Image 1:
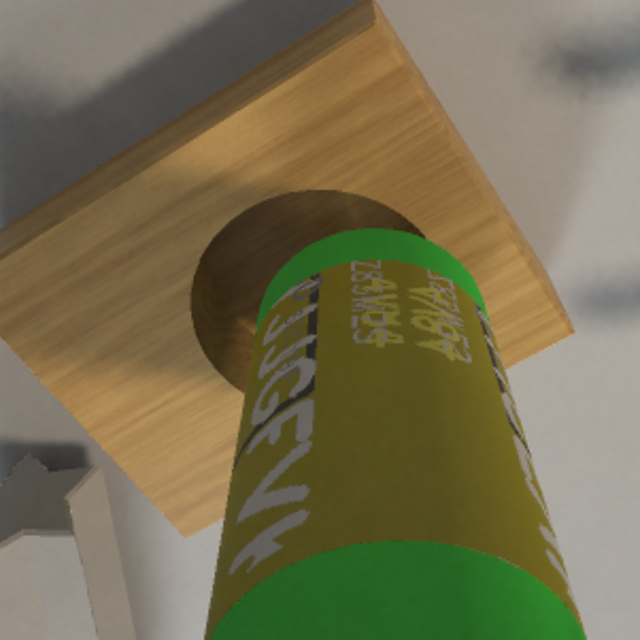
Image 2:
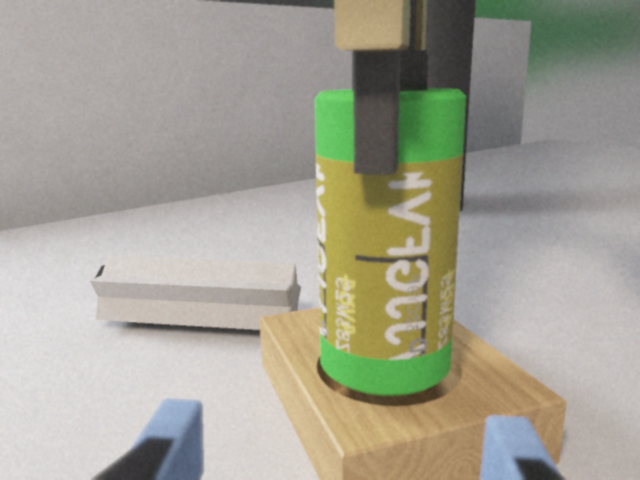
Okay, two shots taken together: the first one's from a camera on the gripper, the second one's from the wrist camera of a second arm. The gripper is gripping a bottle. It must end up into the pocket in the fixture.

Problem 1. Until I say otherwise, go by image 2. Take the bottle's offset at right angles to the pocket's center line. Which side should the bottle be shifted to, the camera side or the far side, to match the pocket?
The far side, 11 mm.
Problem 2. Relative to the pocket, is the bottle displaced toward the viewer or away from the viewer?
Toward the viewer
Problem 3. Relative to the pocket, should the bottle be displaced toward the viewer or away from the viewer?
Away from the viewer
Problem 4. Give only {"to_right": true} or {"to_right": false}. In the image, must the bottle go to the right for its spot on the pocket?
{"to_right": true}
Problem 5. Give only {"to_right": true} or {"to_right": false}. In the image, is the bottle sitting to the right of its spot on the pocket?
{"to_right": false}
